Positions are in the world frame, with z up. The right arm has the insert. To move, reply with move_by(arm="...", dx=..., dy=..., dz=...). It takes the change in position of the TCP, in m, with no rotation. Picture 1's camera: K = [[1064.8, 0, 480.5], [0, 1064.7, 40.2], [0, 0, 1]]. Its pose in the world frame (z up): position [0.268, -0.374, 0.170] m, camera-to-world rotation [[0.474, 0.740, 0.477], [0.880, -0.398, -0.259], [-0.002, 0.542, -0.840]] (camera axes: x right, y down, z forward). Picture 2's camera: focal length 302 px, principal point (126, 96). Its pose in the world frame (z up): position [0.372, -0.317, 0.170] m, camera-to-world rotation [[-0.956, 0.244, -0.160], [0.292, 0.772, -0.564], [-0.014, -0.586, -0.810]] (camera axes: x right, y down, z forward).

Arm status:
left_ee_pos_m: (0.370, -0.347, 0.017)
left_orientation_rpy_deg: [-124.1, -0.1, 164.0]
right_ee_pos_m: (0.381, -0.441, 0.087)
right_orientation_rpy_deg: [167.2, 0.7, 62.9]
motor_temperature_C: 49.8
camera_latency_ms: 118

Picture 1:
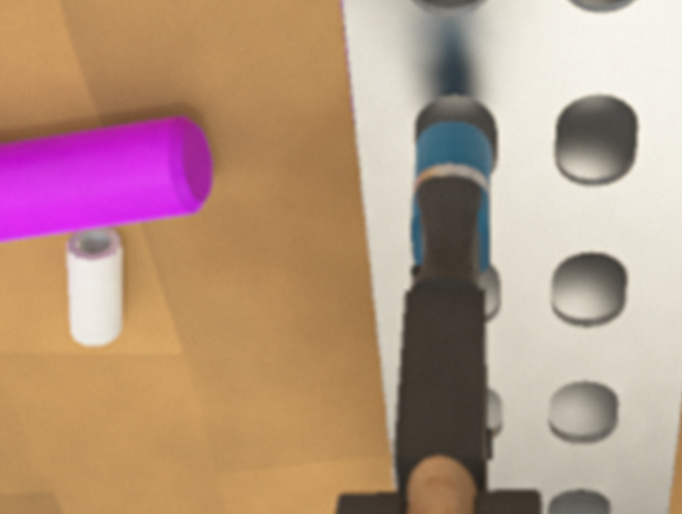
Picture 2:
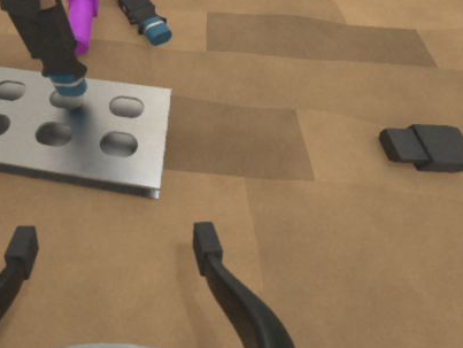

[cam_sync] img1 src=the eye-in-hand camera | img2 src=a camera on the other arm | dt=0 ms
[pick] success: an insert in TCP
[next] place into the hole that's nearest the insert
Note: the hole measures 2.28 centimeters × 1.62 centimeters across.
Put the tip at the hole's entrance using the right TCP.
move_by(arm="right", dx=0.005, dy=-0.003, dz=-0.012)
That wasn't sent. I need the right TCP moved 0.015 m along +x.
move_by(arm="right", dx=0.015, dy=0.000, dz=0.000)
